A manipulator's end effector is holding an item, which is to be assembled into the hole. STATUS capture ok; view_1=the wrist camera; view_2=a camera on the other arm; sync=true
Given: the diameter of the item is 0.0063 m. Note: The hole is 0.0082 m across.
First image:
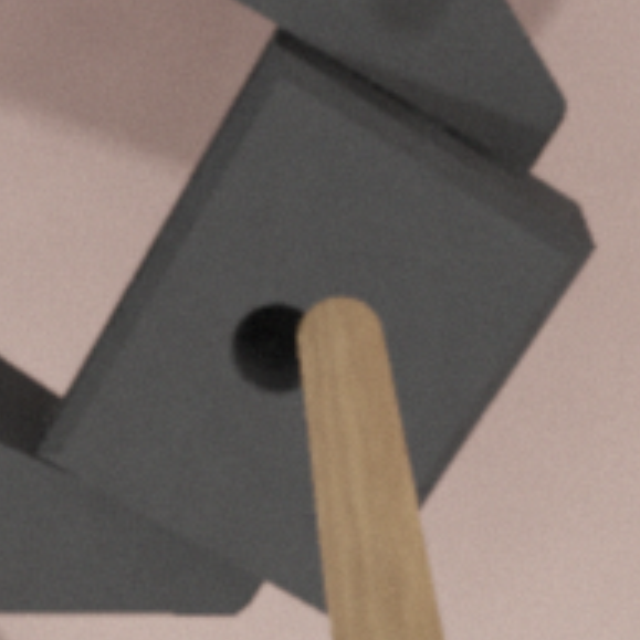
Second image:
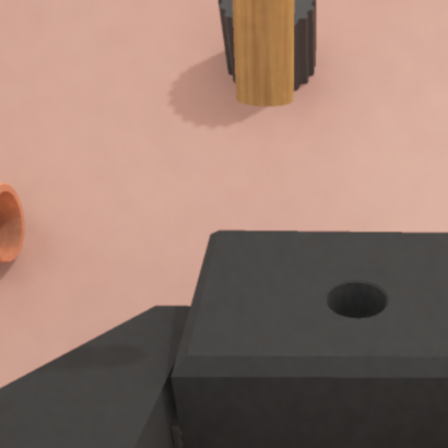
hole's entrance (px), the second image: (356,298)
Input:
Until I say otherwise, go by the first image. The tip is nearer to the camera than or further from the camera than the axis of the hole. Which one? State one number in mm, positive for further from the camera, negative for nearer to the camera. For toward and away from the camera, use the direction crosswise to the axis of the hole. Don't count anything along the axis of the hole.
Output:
-10
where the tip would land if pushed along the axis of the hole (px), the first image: (346,248)
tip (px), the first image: (340,337)
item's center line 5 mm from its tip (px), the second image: (264,51)
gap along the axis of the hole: 27 mm
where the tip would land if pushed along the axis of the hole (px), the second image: (274,295)
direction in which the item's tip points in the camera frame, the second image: [-0.05, 0.86, 0.50]
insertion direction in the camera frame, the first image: [-0.02, -0.44, 0.90]
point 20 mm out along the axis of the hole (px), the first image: (265,423)
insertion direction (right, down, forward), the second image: [-0.03, 0.81, 0.59]
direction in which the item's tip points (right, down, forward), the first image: [-0.09, -0.51, 0.86]
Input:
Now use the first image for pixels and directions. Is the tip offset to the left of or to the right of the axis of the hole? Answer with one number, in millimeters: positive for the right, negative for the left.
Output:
5
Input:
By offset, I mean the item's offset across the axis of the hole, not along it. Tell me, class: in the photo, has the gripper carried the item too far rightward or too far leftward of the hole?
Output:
It has carried it too far rightward.
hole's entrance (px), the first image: (277,349)
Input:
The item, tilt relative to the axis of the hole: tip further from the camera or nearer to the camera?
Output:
nearer
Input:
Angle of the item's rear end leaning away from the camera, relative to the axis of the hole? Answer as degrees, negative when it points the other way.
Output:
4
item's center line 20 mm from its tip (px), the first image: (357,446)
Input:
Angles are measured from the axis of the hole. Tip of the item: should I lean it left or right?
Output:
Right.
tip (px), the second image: (264,99)
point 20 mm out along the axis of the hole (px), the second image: (362,158)
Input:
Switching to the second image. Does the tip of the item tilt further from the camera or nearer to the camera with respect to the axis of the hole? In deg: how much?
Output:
nearer, 6°
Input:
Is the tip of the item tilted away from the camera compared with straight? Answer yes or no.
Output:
no
